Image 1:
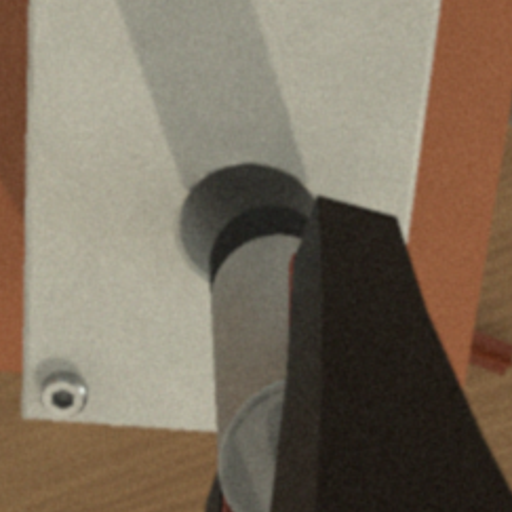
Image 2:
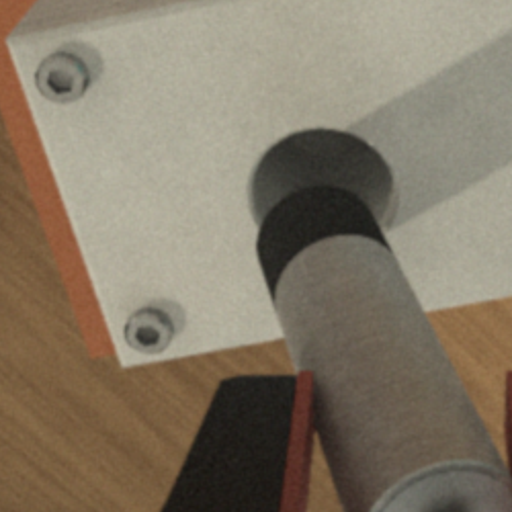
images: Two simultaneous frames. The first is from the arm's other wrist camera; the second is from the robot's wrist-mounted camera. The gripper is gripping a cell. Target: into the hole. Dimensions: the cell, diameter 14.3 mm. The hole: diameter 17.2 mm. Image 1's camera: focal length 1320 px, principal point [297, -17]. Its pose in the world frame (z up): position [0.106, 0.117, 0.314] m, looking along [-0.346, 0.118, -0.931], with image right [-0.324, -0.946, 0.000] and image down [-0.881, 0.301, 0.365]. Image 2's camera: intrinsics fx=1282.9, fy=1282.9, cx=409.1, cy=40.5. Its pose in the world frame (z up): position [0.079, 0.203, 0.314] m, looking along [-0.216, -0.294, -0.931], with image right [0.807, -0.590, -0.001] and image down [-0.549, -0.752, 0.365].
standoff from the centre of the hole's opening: 5.3 mm
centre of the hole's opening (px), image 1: [249, 229]
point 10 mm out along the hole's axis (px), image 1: [246, 276]
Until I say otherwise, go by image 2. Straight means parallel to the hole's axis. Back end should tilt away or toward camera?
away
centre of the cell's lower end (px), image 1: [270, 263]
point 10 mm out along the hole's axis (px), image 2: [317, 237]
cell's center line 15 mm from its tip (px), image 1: [279, 308]
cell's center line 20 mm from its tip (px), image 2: [356, 333]
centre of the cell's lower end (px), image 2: [316, 238]
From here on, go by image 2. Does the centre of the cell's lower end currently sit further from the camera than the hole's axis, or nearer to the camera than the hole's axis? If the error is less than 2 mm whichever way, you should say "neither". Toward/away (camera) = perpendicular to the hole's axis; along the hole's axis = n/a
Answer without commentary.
further
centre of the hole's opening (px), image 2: [323, 195]
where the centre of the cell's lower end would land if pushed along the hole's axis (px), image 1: [271, 238]
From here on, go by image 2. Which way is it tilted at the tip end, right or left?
left
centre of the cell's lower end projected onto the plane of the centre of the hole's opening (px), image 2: [319, 216]
